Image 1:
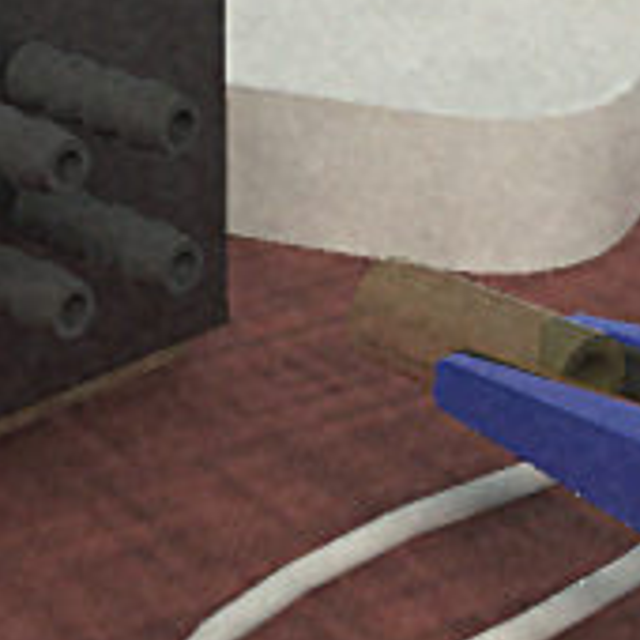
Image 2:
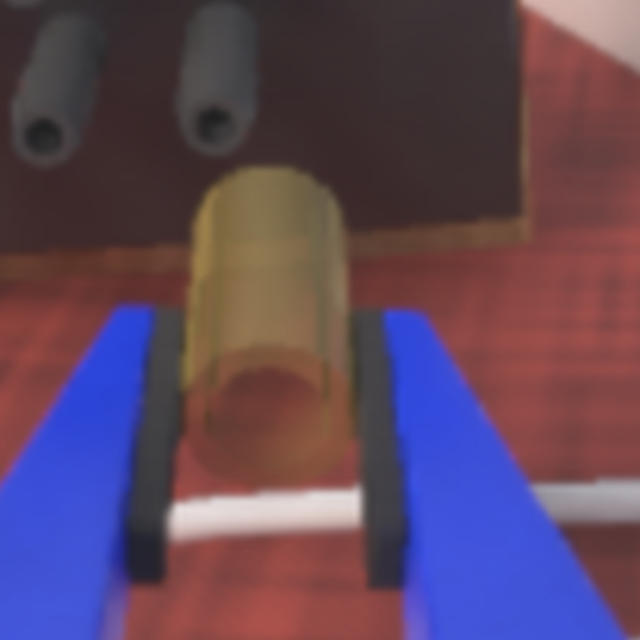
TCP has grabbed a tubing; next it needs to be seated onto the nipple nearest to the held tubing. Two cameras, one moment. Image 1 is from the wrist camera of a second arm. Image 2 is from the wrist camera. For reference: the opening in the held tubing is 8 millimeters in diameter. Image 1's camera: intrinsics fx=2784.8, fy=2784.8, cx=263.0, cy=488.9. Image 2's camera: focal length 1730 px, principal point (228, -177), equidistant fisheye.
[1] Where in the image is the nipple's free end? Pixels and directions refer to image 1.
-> (183, 267)

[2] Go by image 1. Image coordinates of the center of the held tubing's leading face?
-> (384, 307)

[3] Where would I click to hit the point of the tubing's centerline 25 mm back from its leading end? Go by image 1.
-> (575, 383)

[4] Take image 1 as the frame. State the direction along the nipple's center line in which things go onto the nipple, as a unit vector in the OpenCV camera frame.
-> [-0.72, -0.32, 0.62]

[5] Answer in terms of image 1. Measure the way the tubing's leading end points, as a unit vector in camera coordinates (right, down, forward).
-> [-0.72, -0.34, 0.61]

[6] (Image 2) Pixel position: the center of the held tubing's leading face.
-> (270, 230)

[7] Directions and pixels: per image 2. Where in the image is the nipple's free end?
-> (214, 126)

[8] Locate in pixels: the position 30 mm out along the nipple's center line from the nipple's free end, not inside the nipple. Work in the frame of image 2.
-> (201, 282)

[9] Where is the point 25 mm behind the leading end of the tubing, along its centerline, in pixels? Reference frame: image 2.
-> (268, 405)

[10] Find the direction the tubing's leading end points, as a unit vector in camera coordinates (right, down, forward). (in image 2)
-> [0.03, -0.24, 0.97]

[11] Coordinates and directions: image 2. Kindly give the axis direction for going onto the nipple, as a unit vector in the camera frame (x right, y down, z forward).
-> [0.03, -0.23, 0.97]

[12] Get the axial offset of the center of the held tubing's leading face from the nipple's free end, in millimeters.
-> 24 mm

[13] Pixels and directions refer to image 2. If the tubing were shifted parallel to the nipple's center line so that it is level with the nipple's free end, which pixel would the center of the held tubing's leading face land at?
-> (270, 111)

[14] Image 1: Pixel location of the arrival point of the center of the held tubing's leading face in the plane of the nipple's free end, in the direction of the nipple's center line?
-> (217, 244)

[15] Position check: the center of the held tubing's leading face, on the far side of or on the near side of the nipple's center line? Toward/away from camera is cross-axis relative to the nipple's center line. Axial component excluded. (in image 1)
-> Far side

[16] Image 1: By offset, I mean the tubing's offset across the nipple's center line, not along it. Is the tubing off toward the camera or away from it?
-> away

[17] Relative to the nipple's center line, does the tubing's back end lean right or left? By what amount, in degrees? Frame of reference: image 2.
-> 0.0 degrees
